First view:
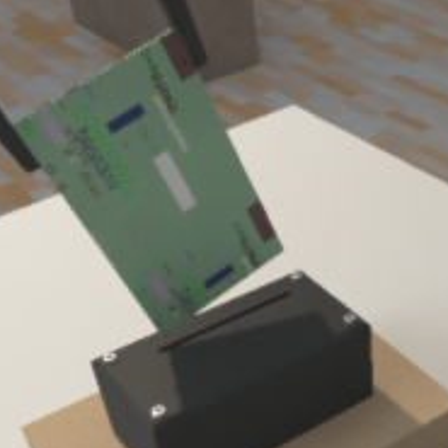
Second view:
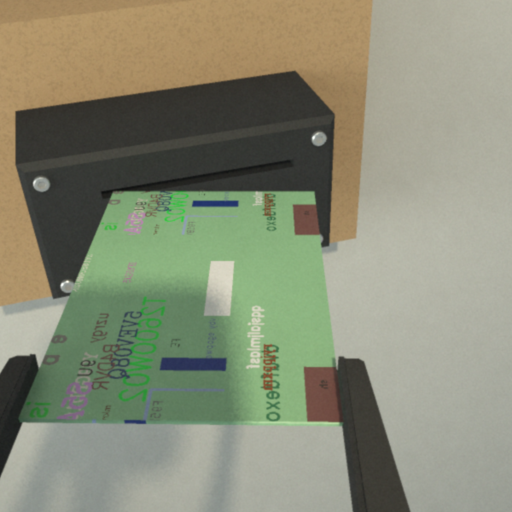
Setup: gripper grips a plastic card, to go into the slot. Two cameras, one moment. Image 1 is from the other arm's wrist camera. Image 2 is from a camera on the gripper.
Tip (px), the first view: (224, 292)
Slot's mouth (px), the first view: (227, 320)
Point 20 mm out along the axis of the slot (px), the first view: (219, 275)
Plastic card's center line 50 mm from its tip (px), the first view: (157, 179)
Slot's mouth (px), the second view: (200, 178)
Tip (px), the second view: (213, 192)
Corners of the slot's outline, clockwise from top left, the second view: (100, 191), (294, 159), (294, 166), (102, 199)
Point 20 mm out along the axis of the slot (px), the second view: (216, 214)
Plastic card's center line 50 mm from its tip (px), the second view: (197, 298)
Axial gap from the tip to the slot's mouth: 11.1 mm
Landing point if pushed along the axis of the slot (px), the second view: (204, 173)
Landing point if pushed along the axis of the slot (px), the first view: (229, 317)
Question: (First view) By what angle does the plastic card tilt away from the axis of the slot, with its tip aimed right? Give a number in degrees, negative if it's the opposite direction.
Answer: +17
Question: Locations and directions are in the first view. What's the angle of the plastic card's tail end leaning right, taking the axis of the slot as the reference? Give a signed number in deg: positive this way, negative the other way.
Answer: -17
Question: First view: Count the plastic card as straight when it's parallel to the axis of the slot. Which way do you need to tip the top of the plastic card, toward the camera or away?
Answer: away
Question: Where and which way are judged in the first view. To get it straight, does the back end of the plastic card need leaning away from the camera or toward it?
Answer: Away from the camera
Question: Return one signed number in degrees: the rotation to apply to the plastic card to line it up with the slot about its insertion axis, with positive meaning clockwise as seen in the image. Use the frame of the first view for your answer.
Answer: -2
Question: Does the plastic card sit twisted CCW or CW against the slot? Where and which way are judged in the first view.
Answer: It sits twisted 2° CW.
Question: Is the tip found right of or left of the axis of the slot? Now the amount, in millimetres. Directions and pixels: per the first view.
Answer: Right, 0.7 mm
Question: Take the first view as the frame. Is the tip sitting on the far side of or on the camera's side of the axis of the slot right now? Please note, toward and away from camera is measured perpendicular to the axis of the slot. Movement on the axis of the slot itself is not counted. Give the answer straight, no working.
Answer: Far side
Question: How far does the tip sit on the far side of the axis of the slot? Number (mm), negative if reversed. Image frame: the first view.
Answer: +1.8
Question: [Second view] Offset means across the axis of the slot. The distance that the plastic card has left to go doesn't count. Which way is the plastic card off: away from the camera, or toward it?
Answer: toward
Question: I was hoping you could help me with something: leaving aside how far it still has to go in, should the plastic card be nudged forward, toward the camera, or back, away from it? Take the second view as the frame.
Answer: back
